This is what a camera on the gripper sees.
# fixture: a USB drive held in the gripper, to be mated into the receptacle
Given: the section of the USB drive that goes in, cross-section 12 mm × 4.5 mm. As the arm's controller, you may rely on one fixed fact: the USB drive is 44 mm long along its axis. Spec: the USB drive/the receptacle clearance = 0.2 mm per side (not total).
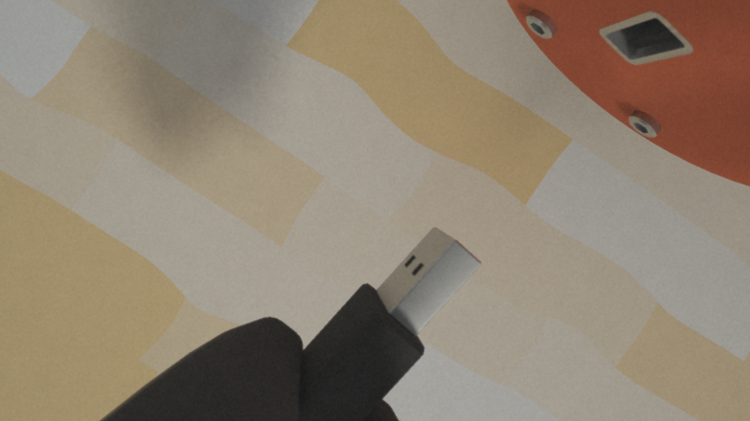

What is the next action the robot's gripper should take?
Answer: It's lined up and straight, so push it straight in.

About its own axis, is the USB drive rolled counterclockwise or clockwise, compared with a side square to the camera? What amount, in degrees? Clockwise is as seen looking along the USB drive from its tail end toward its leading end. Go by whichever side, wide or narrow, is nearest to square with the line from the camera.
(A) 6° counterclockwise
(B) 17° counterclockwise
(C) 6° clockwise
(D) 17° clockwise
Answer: D
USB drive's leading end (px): x=456, y=243
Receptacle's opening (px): x=642, y=40
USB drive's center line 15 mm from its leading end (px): x=378, y=330
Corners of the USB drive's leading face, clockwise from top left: x=433, y=225, x=455, y=239, x=483, y=263, x=457, y=247
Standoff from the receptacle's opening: 34 mm
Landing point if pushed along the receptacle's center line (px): x=642, y=40
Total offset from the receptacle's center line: 0 mm
